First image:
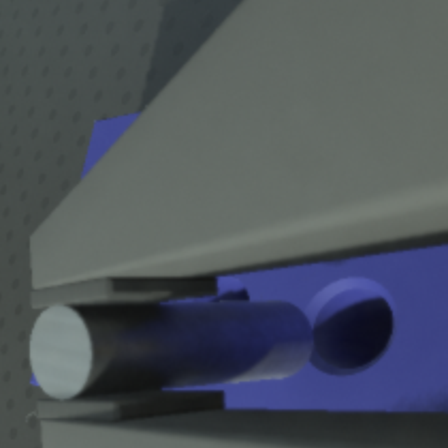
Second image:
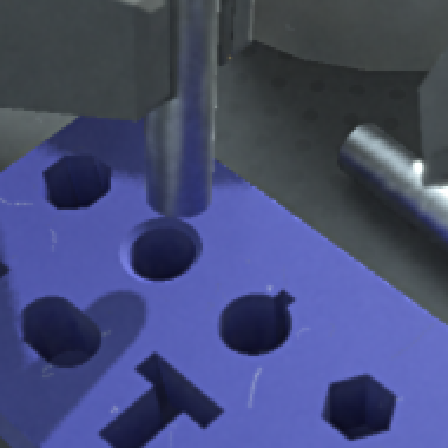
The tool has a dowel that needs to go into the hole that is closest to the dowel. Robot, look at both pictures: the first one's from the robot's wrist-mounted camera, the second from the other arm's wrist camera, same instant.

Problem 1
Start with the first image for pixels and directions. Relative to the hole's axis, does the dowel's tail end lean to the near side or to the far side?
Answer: Near side
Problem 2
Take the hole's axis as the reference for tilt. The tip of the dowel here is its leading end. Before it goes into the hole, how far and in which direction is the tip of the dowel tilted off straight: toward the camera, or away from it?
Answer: 5° away from the camera
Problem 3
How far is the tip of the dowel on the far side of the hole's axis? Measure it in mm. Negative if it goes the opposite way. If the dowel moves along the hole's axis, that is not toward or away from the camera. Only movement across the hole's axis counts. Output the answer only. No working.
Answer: 1.2
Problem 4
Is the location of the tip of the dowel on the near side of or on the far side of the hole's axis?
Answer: Far side
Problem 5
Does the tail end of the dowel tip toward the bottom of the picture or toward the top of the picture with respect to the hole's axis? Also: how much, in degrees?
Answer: 13° down
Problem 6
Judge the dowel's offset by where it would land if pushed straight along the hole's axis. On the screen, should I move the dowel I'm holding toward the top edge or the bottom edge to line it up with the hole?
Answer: top
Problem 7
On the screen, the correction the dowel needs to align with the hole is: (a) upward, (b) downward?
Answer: (a) upward
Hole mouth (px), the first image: (345, 326)
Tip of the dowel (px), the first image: (276, 339)
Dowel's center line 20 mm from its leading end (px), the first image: (180, 345)
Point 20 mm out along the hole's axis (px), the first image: (257, 296)
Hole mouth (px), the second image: (160, 249)
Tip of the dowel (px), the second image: (178, 197)
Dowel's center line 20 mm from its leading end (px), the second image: (179, 93)
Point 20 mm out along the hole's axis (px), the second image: (143, 172)
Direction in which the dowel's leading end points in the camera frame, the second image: [-0.06, 0.66, 0.75]
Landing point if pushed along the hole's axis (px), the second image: (187, 240)
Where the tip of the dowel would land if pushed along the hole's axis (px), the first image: (325, 354)
